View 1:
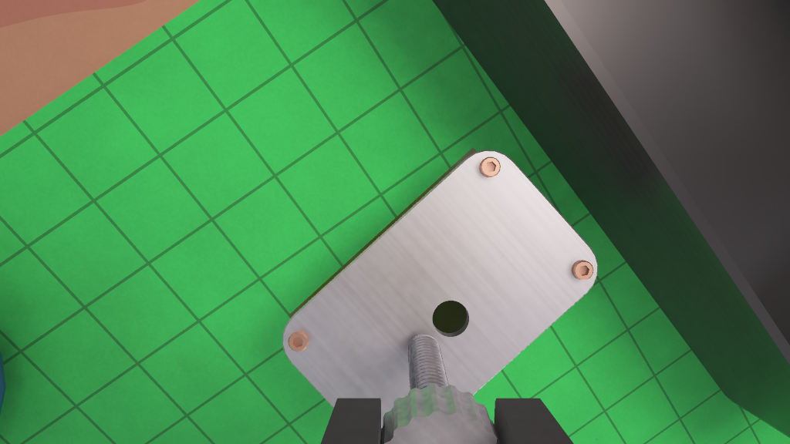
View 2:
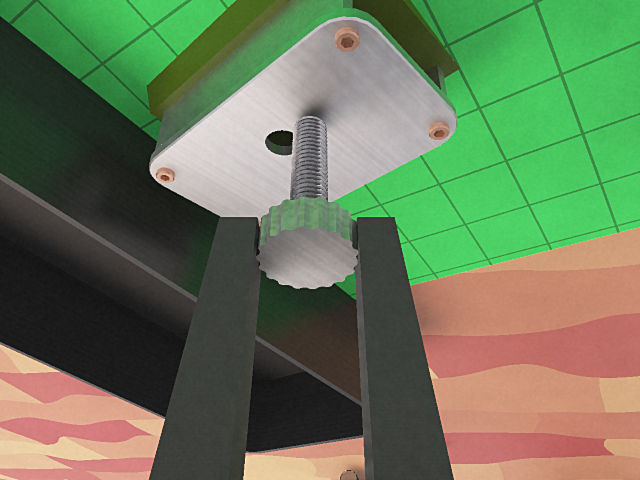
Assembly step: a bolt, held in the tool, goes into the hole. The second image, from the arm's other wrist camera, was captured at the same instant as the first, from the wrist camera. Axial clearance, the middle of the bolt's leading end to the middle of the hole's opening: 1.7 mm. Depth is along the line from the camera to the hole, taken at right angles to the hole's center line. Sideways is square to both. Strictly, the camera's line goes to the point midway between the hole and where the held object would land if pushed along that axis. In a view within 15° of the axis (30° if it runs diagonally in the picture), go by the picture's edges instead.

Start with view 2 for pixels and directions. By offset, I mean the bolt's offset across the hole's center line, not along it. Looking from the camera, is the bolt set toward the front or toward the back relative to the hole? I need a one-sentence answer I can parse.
It is set toward the front.
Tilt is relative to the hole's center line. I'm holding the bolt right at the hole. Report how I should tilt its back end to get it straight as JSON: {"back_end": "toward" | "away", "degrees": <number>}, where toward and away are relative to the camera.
{"back_end": "away", "degrees": 8}
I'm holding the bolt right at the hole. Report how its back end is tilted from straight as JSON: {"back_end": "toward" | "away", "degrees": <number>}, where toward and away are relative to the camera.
{"back_end": "toward", "degrees": 8}
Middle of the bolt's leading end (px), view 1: (423, 348)
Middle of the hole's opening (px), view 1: (450, 318)
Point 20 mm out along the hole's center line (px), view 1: (465, 346)
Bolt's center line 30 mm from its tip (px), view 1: (436, 431)
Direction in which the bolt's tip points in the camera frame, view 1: [0.00, -0.16, 0.99]
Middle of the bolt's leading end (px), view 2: (310, 128)
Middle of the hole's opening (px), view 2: (283, 143)
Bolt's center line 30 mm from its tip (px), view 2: (308, 225)
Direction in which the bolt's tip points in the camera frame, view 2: [0.00, -0.77, 0.64]
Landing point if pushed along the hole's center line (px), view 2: (310, 123)
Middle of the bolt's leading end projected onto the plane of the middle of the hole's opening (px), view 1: (423, 346)
